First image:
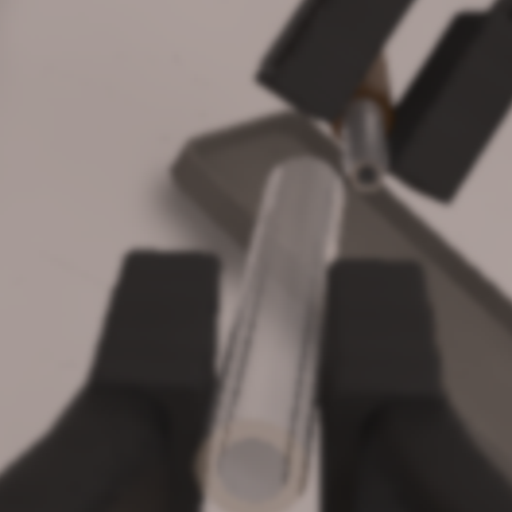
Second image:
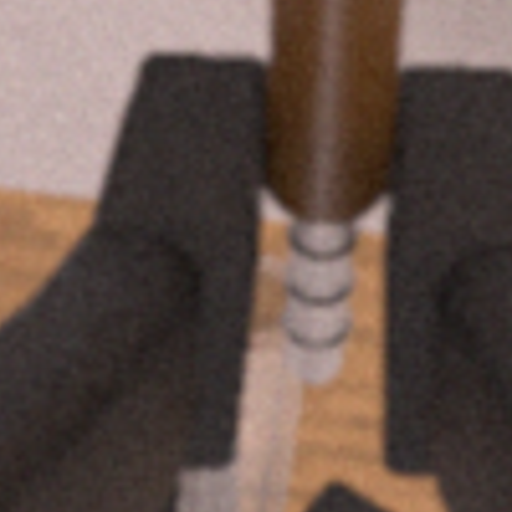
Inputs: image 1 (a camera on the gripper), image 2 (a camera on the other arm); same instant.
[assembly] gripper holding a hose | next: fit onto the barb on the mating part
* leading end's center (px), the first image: [305, 192]
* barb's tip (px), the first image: [367, 175]
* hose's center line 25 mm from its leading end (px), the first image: [285, 294]
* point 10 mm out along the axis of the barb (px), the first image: [370, 211]
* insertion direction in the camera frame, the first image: [-0.04, -0.24, 0.97]
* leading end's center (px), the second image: [258, 300]
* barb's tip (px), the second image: [315, 360]
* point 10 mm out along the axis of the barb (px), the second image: [309, 445]
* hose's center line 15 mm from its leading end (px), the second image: [243, 417]
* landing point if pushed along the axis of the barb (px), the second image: [258, 296]
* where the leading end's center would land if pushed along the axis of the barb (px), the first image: [305, 191]

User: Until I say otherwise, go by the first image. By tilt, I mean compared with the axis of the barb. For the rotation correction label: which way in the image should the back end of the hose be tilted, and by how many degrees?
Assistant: Right, 4°

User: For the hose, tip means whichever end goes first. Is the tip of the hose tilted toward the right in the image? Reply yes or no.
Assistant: yes

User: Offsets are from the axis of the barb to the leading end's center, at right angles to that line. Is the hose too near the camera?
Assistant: No

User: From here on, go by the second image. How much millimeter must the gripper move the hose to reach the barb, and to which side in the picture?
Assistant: 4.4 mm to the right
